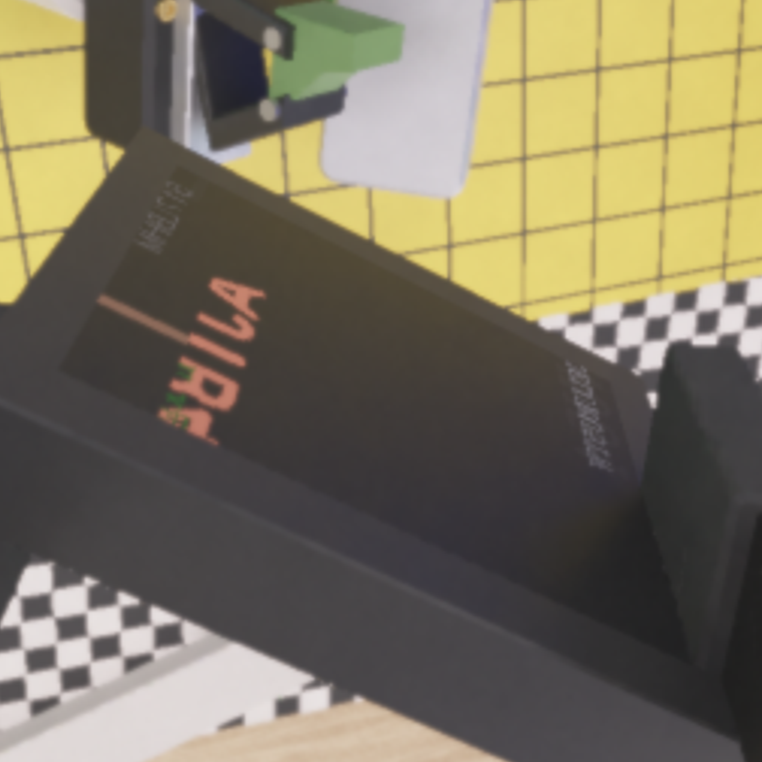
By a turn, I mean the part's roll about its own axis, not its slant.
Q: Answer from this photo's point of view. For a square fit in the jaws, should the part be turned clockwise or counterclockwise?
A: Counterclockwise
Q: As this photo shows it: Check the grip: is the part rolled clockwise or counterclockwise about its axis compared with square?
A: Clockwise
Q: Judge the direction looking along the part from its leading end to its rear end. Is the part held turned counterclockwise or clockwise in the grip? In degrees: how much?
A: Counterclockwise, 25°
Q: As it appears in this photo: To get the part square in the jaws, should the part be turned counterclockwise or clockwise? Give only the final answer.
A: Counterclockwise
